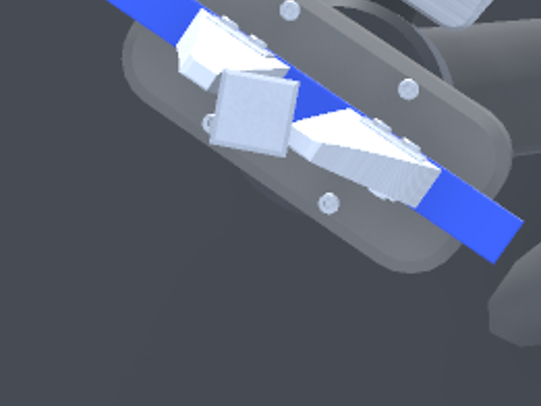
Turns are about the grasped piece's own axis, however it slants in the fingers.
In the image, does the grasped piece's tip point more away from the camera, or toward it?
Toward
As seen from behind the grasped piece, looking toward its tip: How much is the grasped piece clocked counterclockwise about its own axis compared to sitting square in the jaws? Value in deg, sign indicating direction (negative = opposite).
-24
